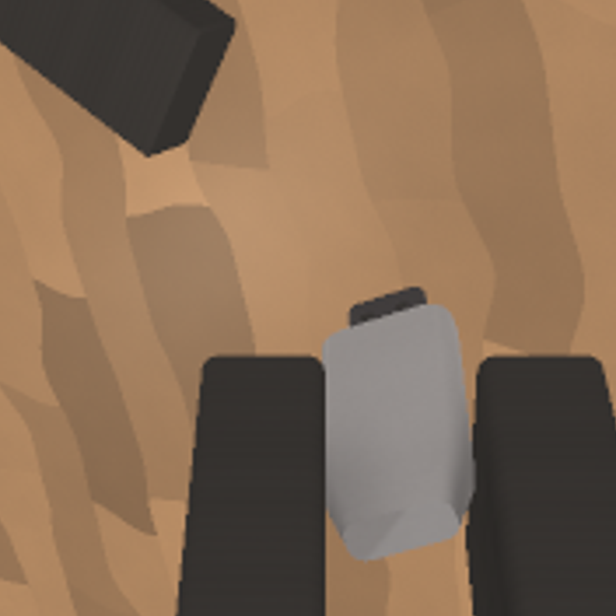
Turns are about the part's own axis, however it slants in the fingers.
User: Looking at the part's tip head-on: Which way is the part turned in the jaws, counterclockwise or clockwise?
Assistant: Clockwise

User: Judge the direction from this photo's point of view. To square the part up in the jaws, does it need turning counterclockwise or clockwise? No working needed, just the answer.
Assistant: Clockwise

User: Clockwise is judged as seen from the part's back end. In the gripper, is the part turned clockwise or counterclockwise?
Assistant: Counterclockwise

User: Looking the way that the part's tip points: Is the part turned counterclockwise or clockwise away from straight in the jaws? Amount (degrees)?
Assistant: Counterclockwise, 20°
